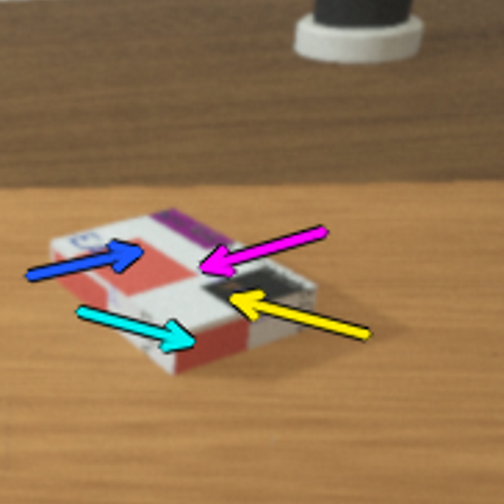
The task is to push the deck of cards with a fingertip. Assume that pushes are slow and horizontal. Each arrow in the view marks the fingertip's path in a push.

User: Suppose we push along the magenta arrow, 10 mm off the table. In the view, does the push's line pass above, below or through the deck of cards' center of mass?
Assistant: Through it

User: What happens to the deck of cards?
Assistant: It slides along with almost no turn.
